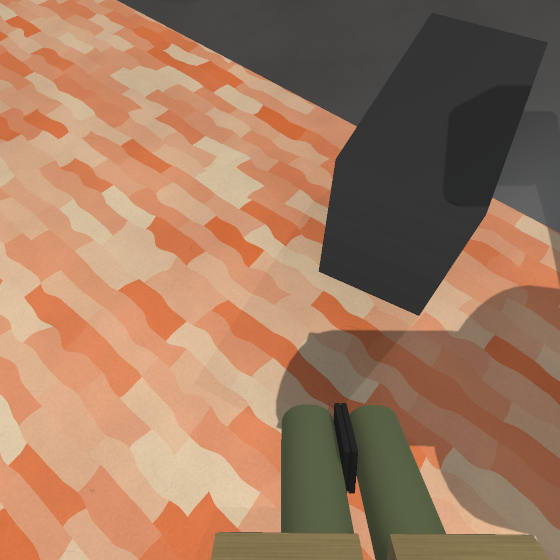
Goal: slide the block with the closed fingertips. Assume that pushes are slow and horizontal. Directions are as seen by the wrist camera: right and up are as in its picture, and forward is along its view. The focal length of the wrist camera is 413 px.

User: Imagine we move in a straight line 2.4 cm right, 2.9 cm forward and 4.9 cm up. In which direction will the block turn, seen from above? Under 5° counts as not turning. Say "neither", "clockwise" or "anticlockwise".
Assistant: neither

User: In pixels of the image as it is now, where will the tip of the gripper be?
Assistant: (396, 248)

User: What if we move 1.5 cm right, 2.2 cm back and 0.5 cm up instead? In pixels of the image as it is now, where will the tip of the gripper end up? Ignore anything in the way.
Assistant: (422, 432)
